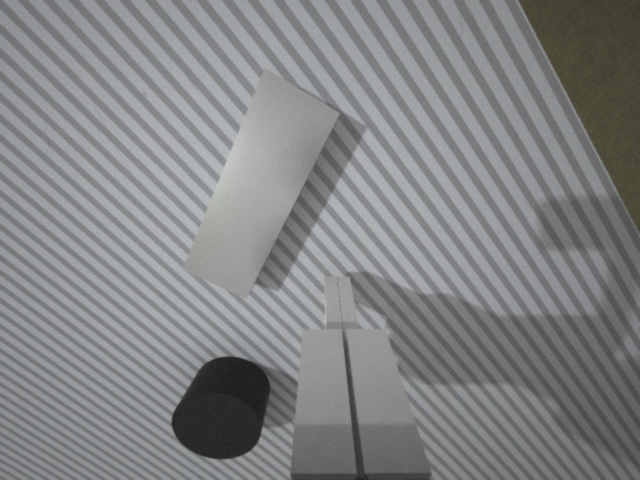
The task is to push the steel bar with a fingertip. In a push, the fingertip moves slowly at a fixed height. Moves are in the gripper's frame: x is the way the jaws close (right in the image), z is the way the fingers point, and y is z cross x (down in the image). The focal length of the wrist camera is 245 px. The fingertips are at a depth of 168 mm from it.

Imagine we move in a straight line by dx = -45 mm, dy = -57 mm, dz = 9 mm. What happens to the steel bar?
It slides along with almost no turn.

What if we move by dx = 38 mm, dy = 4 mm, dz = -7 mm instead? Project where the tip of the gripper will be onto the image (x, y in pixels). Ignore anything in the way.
(395, 299)
